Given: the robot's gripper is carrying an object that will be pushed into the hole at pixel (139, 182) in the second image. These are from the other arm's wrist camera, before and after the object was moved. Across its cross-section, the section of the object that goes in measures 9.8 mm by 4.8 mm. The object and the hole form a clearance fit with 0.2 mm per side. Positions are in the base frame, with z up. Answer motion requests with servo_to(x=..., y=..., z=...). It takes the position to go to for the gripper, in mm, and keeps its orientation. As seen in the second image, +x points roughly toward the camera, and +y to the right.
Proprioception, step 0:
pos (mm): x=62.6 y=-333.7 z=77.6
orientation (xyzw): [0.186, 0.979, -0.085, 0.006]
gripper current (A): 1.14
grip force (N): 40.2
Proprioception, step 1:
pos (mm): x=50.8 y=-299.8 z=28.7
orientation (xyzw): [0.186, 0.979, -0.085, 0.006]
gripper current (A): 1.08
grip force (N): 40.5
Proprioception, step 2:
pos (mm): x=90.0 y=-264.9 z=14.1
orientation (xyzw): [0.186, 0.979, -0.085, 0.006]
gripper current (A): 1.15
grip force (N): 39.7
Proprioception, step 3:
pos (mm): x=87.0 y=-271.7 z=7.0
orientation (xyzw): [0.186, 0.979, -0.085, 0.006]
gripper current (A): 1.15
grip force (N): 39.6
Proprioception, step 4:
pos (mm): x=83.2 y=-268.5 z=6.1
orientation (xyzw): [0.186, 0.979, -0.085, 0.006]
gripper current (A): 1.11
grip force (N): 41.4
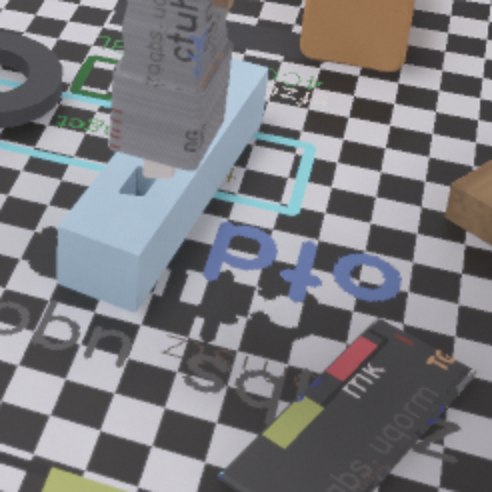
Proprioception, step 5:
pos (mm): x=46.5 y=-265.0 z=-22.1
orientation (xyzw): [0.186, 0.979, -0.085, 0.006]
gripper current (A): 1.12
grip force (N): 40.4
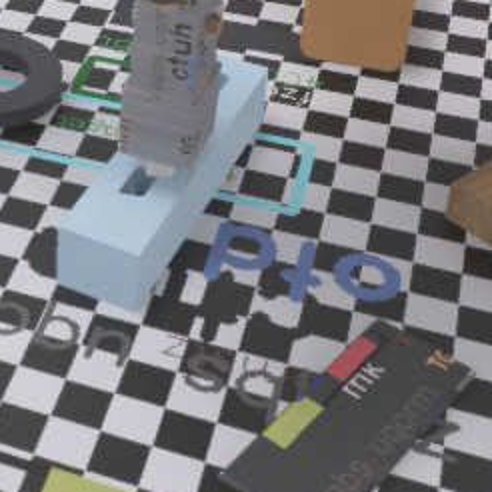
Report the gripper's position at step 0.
x=62.6 y=-333.7 z=77.6

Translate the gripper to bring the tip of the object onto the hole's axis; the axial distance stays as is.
servo_to(x=52.0, y=-270.3, z=-22.1)

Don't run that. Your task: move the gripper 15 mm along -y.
servo_to(x=46.5, y=-280.0, z=-22.1)
